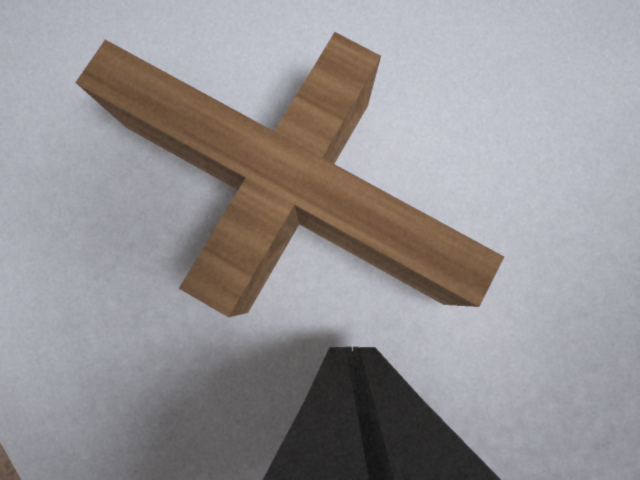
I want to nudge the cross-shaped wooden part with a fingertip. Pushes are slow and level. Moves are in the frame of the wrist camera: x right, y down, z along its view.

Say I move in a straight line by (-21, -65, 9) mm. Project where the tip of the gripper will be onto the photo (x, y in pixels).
(282, 158)

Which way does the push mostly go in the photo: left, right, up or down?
up

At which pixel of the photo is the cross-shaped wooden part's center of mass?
(288, 182)

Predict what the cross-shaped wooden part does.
It slides along with almost no turn.
